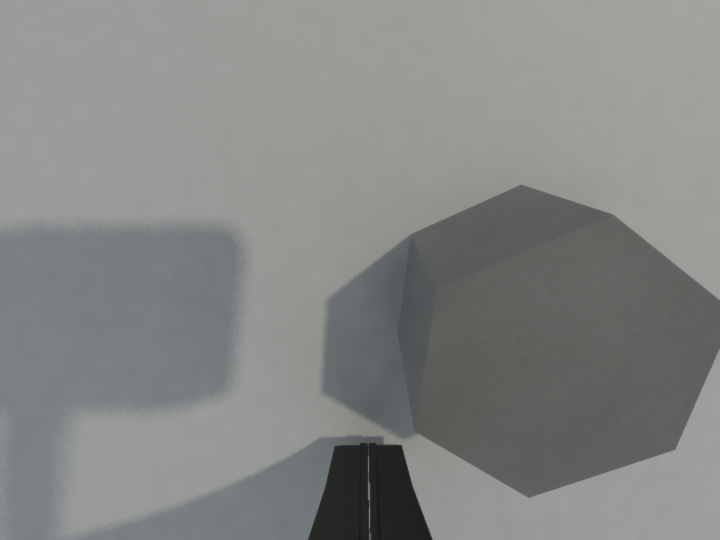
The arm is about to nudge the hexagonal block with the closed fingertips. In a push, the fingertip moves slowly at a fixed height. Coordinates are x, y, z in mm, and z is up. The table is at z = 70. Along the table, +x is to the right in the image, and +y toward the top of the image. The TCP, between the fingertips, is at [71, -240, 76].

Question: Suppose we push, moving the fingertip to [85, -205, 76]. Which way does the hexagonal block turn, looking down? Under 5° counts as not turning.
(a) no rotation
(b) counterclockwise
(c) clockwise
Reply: c

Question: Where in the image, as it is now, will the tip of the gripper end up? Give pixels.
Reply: [433, 332]

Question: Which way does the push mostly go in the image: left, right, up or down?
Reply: up

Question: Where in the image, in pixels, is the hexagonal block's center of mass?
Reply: [524, 327]

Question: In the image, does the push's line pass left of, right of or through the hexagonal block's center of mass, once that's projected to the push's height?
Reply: Left of it

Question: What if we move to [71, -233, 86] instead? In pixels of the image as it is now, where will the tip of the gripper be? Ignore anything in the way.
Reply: [369, 466]

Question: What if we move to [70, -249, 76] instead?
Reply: [365, 482]
